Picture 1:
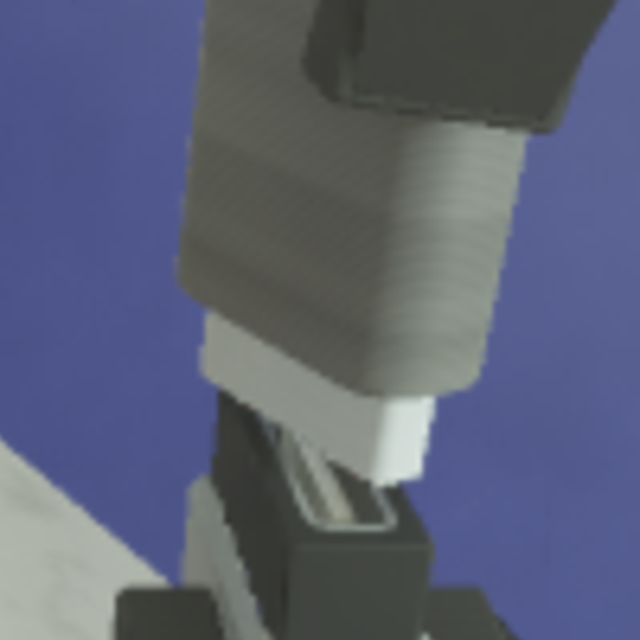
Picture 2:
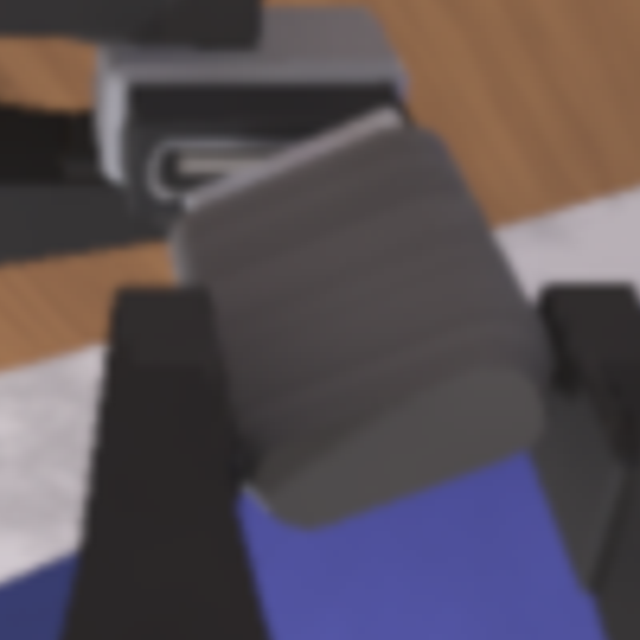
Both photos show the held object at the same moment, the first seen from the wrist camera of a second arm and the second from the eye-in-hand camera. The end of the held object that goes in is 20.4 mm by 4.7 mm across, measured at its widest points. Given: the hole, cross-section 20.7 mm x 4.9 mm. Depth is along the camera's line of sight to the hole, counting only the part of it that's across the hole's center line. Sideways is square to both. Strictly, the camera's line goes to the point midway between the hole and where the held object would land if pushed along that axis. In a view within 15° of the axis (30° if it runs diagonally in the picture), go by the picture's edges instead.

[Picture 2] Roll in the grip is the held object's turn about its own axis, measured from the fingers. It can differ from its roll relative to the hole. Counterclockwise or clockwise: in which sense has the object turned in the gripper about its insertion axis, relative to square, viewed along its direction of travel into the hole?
Counterclockwise

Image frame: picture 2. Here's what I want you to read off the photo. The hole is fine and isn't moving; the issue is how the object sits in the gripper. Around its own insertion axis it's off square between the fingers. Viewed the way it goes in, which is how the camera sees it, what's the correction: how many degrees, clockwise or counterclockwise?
26 degrees clockwise

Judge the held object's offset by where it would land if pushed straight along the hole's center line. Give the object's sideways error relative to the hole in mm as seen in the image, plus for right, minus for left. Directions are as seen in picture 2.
+2.1 mm

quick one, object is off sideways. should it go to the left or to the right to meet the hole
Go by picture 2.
to the left

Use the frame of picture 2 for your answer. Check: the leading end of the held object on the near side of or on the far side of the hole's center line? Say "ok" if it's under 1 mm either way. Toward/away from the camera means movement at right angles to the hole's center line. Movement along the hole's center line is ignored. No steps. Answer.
ok

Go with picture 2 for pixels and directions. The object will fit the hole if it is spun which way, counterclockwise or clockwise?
clockwise

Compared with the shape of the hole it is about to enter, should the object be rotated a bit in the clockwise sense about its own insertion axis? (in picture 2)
Yes
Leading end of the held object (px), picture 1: (303, 421)
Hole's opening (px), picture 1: (319, 454)
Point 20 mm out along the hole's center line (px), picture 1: (354, 185)
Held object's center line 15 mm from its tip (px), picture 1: (333, 223)
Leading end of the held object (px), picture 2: (295, 169)
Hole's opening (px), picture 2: (271, 169)
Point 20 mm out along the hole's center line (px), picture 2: (313, 286)
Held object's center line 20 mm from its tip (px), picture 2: (341, 293)
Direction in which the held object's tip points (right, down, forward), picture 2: [0.00, -0.47, 0.88]
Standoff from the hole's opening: 1.7 mm
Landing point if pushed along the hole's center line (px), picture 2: (292, 160)
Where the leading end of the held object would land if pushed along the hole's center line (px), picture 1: (300, 442)

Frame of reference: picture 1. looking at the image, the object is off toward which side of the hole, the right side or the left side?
the left side

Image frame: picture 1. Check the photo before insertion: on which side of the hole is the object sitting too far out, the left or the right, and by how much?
The left, 1.4 mm
